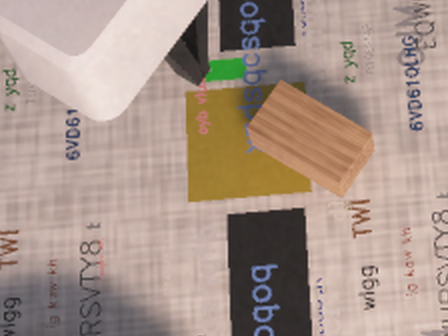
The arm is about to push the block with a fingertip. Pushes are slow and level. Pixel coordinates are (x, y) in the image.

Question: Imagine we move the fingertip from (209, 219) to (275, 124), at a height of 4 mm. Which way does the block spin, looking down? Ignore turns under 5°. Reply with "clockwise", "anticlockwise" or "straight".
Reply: clockwise
